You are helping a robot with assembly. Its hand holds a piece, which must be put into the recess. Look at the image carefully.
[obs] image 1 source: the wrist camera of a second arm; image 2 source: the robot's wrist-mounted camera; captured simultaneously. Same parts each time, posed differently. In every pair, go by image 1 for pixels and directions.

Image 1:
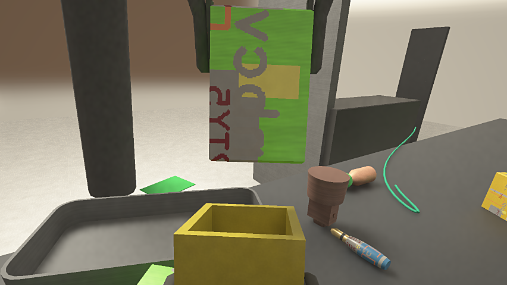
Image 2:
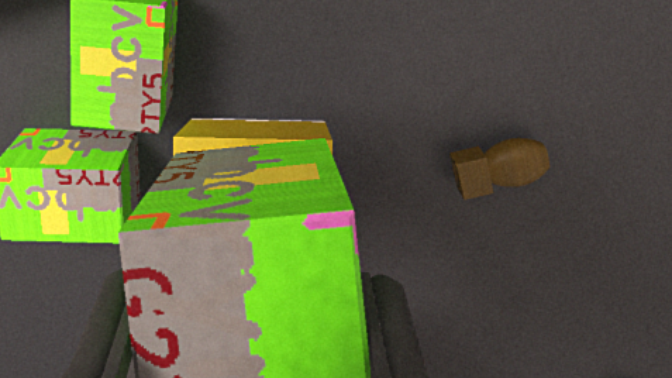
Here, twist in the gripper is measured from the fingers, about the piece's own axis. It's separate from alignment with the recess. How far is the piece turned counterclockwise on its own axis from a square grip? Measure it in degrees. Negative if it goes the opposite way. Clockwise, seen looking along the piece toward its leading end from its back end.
+7

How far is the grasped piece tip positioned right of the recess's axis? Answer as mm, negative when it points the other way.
+3

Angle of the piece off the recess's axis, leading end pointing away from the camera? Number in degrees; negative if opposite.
+1

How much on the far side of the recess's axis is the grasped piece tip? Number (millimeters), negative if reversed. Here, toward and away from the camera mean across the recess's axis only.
+7
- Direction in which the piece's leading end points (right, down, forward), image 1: [-0.03, 0.99, 0.13]
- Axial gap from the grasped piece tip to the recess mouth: 21 mm

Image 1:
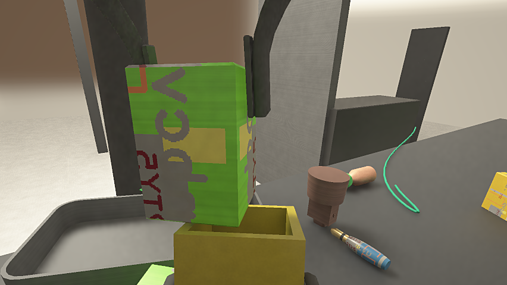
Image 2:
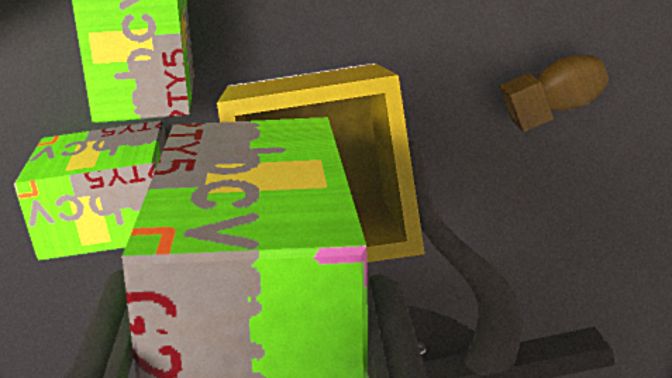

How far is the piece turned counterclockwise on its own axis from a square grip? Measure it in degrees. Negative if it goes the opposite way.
+3

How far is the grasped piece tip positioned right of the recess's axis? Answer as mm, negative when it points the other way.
-14

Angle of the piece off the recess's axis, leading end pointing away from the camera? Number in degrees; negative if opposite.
+11

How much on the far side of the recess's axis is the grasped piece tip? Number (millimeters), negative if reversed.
+3
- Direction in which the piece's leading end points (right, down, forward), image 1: [0.00, 0.96, 0.30]
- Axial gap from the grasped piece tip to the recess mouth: 4 mm

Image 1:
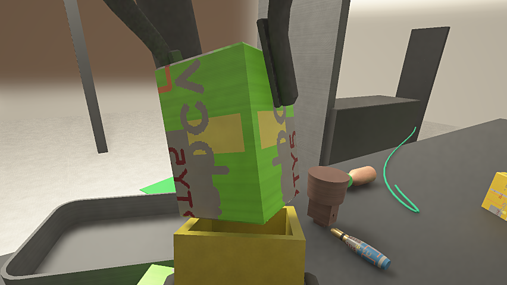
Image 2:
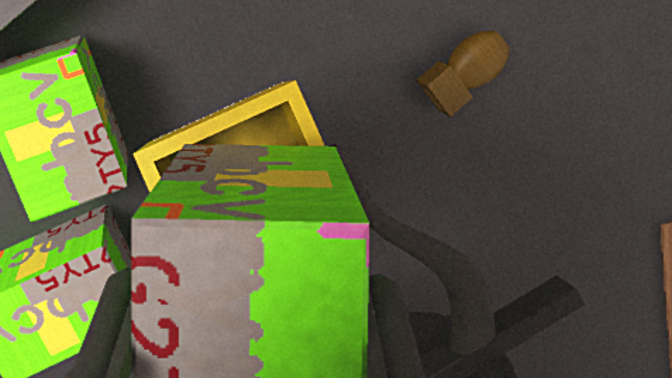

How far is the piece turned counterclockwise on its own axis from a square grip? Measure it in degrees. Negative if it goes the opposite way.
0

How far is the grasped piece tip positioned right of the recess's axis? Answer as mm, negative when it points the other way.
0

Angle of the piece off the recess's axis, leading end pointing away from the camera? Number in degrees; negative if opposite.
+4

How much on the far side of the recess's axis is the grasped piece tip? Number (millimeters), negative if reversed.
-3
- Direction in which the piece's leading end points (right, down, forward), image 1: [0.12, 0.98, 0.18]
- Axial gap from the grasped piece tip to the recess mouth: 6 mm

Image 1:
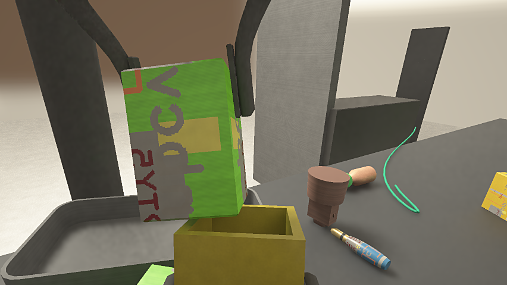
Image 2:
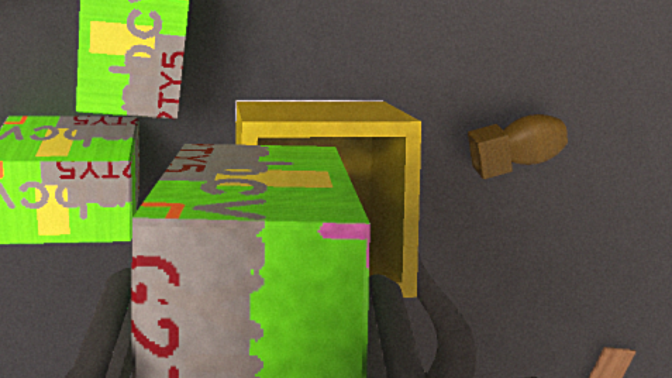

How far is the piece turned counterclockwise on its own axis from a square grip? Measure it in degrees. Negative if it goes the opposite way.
0

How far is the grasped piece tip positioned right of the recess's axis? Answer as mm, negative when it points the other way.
-16

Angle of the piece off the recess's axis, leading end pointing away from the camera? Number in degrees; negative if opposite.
-2

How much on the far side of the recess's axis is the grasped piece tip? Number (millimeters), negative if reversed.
+3
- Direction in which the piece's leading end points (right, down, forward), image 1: [0.09, 0.99, 0.09]
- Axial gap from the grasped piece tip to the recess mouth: 3 mm

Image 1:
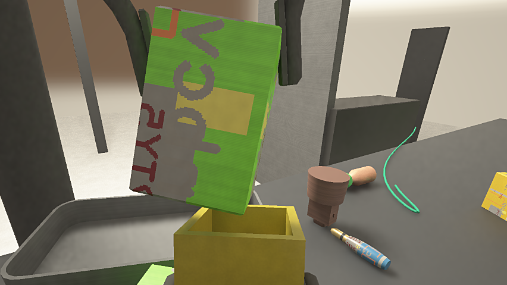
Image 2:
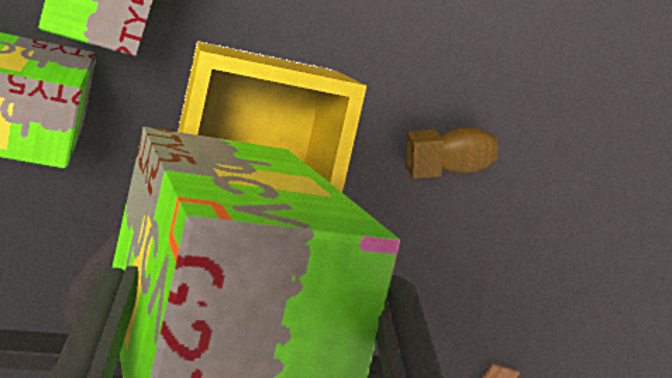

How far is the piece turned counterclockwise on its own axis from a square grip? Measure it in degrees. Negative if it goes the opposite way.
-13

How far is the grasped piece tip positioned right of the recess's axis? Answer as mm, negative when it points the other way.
-15

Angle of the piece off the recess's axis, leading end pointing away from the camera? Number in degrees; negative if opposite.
+2

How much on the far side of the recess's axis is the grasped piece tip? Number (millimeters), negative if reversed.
-9
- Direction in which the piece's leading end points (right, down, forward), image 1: [-0.20, 0.97, 0.12]
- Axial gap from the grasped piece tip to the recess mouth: 11 mm
